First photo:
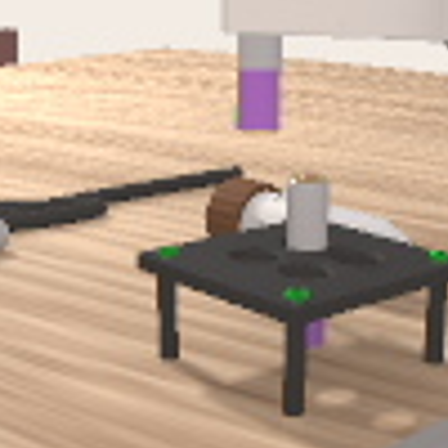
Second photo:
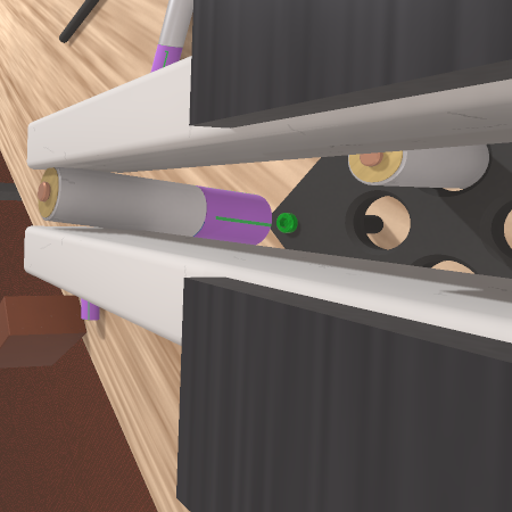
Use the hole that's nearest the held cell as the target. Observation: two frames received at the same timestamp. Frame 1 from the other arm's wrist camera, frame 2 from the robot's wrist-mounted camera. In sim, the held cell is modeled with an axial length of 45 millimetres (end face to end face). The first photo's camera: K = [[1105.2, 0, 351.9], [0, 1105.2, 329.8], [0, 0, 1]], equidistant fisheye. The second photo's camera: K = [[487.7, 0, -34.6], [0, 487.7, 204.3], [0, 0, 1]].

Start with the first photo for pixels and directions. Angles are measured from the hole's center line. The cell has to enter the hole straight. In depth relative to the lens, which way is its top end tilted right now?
Away from the lens
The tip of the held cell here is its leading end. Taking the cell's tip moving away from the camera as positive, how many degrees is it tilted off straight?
-6°
